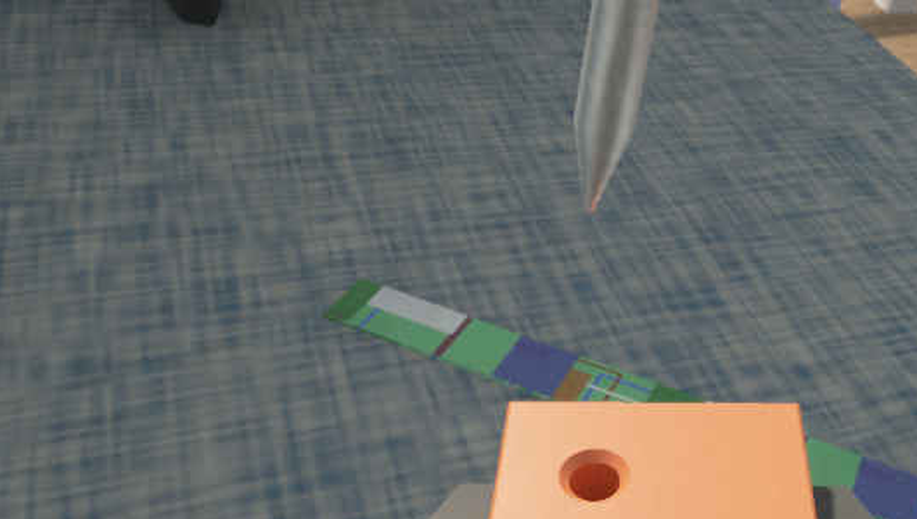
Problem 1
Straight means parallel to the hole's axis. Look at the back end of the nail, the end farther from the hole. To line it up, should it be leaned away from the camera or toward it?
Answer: Toward it
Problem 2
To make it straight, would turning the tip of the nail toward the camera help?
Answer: No
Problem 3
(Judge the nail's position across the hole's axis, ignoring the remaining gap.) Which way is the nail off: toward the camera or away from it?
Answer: Away from the camera, 4.8 mm.
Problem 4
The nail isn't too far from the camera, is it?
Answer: Yes, it is.
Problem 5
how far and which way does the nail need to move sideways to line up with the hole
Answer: 0.7 mm left
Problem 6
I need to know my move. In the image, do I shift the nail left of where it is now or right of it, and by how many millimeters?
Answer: Left of it, 0.7 mm
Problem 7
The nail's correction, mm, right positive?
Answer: -0.7 mm
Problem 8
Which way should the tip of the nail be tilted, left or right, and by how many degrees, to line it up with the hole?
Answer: Right, 12 degrees
